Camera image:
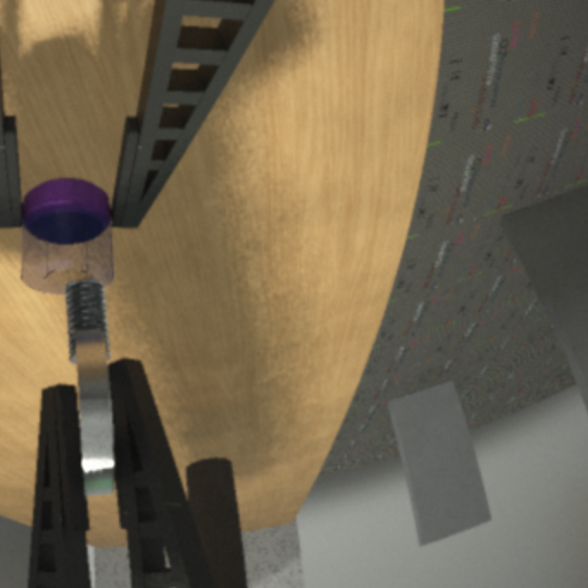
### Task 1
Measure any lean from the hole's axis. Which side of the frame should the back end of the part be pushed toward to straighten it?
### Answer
Left
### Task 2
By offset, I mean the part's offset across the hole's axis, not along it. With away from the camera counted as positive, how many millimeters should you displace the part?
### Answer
2.4 mm
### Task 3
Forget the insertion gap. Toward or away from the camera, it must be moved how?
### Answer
Away from the camera
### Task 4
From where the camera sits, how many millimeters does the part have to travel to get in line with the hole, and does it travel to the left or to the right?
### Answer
4.1 mm, to the left
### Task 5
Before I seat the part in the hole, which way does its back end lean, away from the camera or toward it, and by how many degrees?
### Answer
Toward the camera, by 2 degrees.
